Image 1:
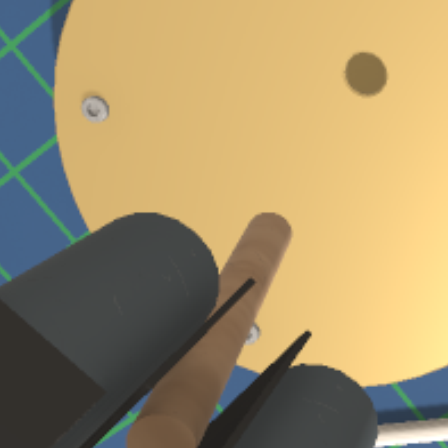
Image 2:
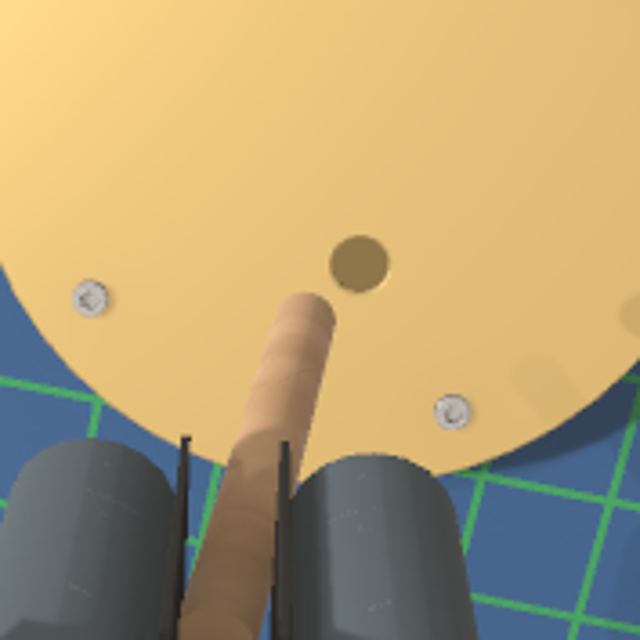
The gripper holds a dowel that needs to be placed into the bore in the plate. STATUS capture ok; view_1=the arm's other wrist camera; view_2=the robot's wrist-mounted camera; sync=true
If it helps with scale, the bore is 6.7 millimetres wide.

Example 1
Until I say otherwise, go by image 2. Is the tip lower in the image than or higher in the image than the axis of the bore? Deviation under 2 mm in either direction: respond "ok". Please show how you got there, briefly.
Tip at [305, 319], bore at [360, 265]
Gap along the axis ≈ 45.1 mm
Pushed straight in, it lands at [297, 204]
Its miss has a component of 60.1 px toward the top of the picture
Scale that way ≈ 8.37 px/mm
Offset = 60.1 / 8.37 = 7.2 mm
So: higher

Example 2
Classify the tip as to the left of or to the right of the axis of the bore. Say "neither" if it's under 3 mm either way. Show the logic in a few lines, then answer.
Tip at [305, 319], bore at [360, 265]
Gap along the axis ≈ 45.1 mm
Pushed straight in, it lands at [297, 204]
Its miss has a component of 64.8 px left
Scale that way ≈ 8.66 px/mm
Offset = 64.8 / 8.66 = 7.5 mm
So: left

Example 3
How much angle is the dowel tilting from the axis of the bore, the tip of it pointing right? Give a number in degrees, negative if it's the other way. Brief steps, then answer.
Tip at [305, 319]
30 mm back along its center line: [258, 487]
If it were straight, that would be at [314, 440]
The difference has a component of 55.6 px left
At about 13.62 px/mm, that's 55.6 / 13.62 = 4.1 mm
Its rear end leans asin(4.1 / 30) = 8° that way, so its tip points right
So: 8

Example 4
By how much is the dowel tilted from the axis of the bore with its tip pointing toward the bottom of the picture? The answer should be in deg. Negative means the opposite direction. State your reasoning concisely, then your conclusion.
Tip at [305, 319]
30 mm back along its center line: [258, 487]
If it were straight, that would be at [314, 440]
The difference has a component of 51.7 px toward the bottom of the picture
At about 12.69 px/mm, that's 51.7 / 12.69 = 4.1 mm
Its rear end leans asin(4.1 / 30) = 8° that way, so its tip points toward the top of the picture
So: -8

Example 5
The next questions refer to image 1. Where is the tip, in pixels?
[269, 232]

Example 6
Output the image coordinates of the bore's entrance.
[364, 74]

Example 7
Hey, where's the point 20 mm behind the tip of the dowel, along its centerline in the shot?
[236, 297]

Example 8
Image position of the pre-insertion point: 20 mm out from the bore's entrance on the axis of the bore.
[324, 103]

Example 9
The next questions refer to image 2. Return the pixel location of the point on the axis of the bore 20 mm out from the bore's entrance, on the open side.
[370, 315]

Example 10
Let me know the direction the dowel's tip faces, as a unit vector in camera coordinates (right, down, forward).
[0.19, -0.39, 0.90]

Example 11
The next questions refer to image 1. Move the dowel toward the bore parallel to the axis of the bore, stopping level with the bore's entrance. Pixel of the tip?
[371, 137]
